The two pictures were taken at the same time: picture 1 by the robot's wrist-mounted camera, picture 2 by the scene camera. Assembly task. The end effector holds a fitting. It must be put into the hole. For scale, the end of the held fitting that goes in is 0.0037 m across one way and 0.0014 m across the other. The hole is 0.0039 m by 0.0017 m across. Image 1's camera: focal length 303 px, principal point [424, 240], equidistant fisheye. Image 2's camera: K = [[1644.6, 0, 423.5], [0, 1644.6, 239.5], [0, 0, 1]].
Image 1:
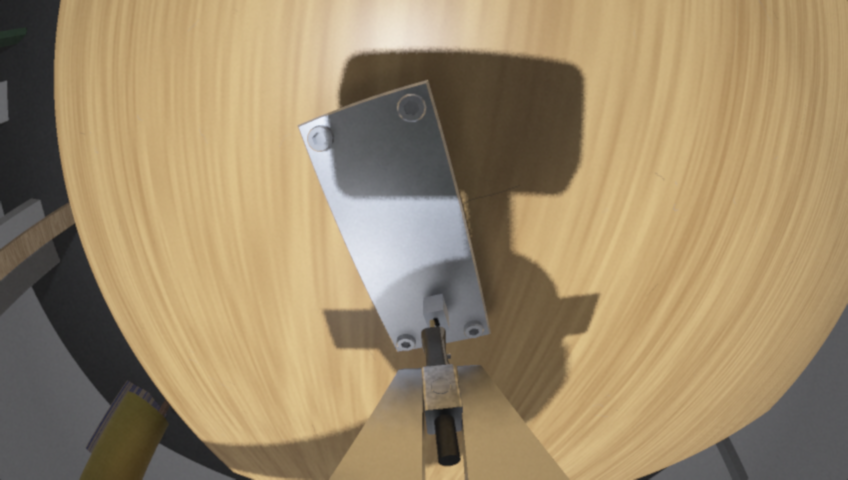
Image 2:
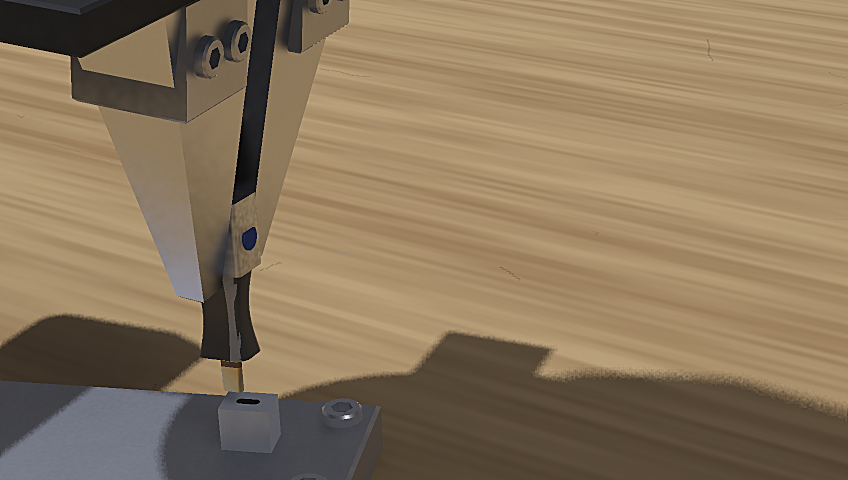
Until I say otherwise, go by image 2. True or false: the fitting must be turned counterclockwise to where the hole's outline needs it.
True

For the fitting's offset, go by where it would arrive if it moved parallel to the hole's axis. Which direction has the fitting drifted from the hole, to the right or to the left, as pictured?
It has drifted to the left.

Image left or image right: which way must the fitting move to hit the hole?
Image right

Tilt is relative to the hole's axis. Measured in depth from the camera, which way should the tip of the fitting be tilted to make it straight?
Away from the camera
